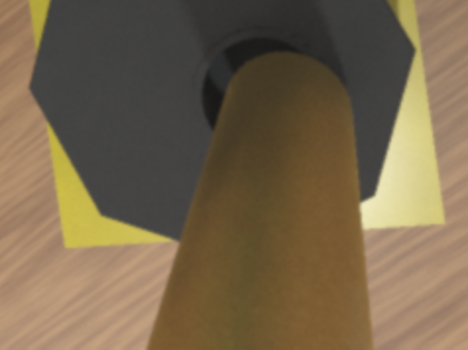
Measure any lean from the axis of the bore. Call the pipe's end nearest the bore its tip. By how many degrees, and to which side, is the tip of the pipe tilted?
4° to the right
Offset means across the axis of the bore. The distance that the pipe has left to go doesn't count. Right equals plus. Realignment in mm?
-7 mm
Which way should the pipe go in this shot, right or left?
It should go left.
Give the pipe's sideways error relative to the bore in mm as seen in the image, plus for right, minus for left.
+7 mm
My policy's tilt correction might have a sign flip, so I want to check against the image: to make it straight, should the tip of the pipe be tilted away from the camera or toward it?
The tip should be tilted away from the camera.
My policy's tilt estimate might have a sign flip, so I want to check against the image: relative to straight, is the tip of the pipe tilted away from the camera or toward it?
The tip is tilted toward the camera.
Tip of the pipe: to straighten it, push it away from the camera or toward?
Away
